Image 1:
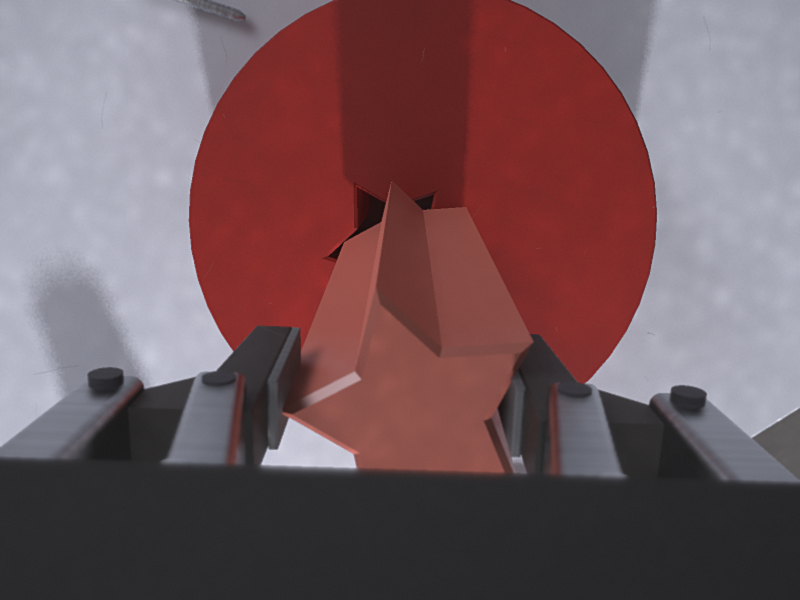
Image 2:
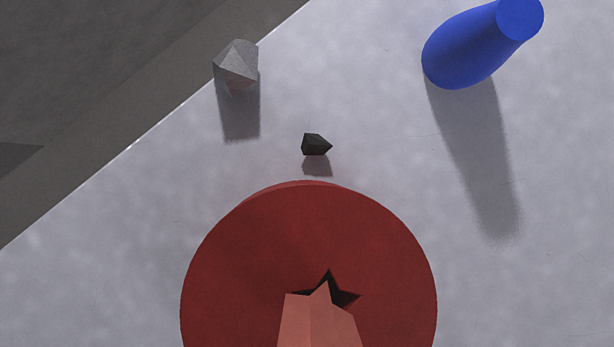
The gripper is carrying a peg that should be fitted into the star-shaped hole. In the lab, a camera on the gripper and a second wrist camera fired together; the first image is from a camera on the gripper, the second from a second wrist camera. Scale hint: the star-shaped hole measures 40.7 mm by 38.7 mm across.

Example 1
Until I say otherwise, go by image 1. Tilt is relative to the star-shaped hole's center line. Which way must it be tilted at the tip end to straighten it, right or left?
right
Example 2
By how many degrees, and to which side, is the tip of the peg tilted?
3° to the left
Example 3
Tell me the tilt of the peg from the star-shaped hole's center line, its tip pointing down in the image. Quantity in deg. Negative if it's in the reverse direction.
-1
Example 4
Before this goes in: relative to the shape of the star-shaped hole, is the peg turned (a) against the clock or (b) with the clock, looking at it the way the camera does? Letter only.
b
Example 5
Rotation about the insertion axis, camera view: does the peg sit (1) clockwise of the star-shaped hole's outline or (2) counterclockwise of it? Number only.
1
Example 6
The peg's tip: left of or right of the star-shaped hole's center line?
Right
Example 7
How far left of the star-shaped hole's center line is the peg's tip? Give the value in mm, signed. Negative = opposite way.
-7
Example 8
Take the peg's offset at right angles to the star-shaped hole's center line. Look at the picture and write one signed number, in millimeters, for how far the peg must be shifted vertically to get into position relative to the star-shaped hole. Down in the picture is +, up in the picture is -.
+2 mm
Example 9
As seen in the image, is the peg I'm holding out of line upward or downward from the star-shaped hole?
upward
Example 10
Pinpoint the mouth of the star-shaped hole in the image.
(390, 243)
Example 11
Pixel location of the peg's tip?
(410, 243)
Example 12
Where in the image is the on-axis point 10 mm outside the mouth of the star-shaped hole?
(388, 249)
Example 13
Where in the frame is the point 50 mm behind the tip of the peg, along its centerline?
(411, 281)
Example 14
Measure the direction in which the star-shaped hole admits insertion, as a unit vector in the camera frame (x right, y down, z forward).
[0.07, -0.24, 0.97]
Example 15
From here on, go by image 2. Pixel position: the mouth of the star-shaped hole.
(326, 305)
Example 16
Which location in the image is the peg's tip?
(315, 314)
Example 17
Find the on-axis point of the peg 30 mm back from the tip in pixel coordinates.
(317, 336)
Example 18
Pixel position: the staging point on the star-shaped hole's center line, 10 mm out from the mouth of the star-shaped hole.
(328, 312)
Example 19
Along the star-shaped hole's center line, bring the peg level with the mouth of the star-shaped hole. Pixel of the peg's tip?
(314, 309)
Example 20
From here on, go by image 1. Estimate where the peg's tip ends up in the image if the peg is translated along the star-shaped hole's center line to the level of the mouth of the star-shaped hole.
(411, 239)
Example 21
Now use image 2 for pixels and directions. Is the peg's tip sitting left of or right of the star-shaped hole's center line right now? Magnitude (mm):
Left, 7 mm
